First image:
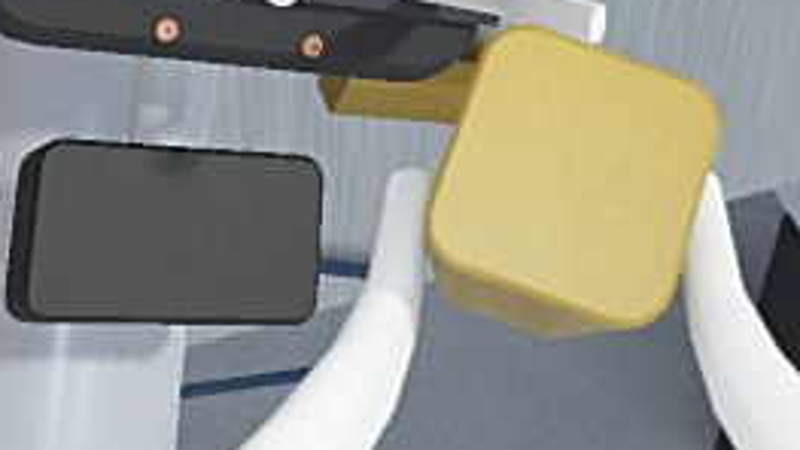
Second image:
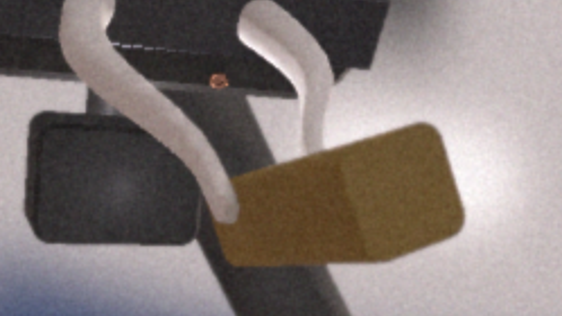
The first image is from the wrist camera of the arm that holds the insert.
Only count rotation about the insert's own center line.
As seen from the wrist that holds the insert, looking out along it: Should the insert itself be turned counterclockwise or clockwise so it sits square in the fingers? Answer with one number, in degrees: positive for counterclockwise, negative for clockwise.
19
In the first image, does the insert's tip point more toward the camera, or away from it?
Away
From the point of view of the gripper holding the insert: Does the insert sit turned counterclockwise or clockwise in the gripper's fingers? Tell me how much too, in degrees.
Clockwise, 19°
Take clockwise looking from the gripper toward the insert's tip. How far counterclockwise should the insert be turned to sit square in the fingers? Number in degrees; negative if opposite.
19
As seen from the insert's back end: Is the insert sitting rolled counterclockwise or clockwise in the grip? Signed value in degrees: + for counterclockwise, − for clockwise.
-19
